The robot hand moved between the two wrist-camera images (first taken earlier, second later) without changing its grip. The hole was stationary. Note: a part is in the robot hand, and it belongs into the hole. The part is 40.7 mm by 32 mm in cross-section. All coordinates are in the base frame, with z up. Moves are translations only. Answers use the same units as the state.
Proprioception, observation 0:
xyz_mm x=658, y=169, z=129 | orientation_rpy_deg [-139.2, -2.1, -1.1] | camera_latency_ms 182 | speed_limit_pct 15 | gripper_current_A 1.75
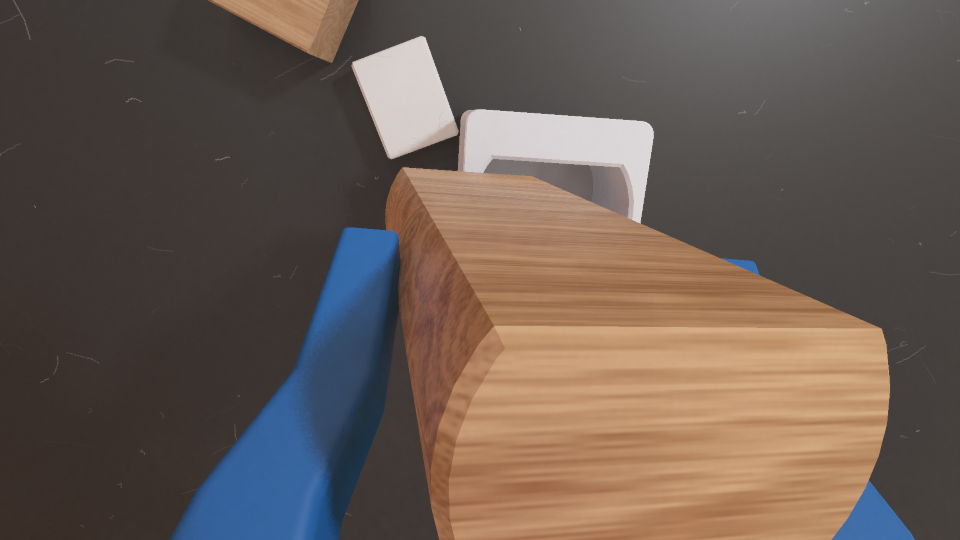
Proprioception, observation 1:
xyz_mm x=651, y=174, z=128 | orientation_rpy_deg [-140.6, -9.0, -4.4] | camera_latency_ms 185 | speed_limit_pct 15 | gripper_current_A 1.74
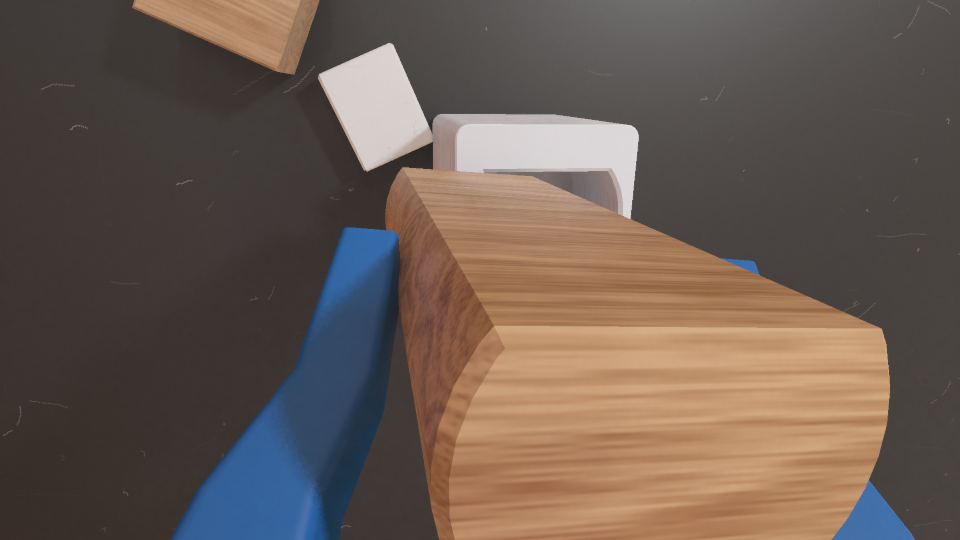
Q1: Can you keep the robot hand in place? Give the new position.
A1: x=651, y=174, z=128
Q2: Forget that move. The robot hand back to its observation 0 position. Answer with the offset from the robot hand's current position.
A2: x=7, y=-5, z=1
